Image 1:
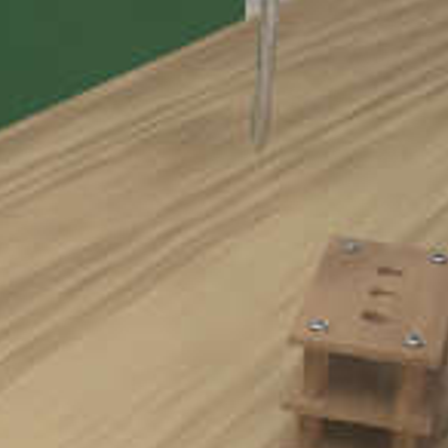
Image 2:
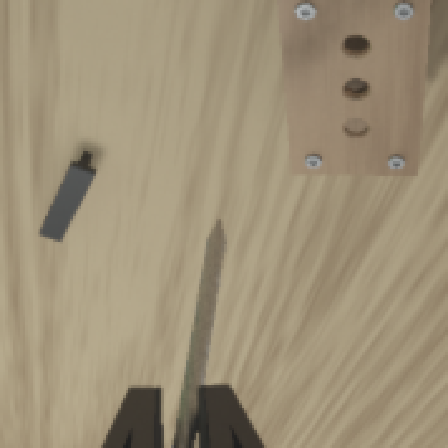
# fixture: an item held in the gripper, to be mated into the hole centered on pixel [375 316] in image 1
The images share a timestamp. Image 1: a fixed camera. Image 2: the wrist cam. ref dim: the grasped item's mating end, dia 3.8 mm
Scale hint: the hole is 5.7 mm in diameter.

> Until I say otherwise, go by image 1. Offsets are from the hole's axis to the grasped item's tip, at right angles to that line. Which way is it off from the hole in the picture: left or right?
Left

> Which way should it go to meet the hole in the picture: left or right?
Right

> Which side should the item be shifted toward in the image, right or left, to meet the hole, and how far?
Right, 27 mm

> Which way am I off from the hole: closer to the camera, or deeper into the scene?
Deeper into the scene.

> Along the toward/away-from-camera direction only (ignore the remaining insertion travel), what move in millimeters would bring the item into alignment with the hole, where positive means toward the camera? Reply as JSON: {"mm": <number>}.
{"mm": 7}
